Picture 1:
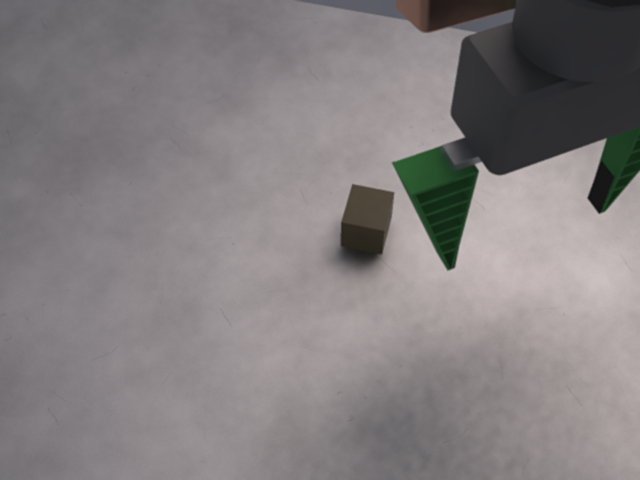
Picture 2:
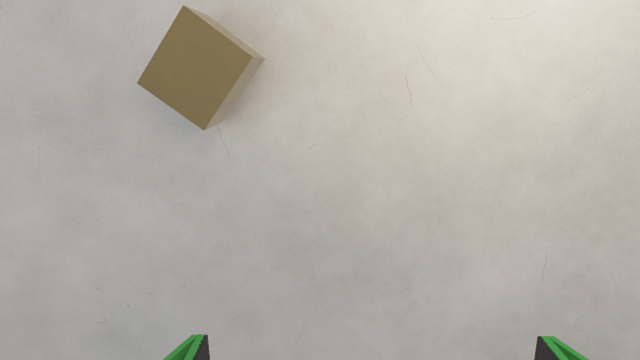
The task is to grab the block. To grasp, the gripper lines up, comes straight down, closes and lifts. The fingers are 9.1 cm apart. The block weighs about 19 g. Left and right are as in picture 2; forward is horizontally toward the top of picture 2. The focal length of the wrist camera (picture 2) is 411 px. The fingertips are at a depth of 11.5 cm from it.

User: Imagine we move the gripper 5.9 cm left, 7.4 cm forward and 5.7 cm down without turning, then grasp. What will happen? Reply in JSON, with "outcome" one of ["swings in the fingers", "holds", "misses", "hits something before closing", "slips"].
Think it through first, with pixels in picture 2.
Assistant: Open fingertips: [82, 78] and [325, 74]
Their height above the table: 1.1 cm
Way in: clear.
The fingers overlap it by 1.5 cm from their tips.
Width at the pads: 3.2 cm
Once gripped, the pads press on it about 5° from head-on.
Weight: about 19 g
Center of mass: [205, 70], 0.3 cm horizontally from the middle of where it's gripped
The pads can hold that.
Answer: {"outcome": "holds"}
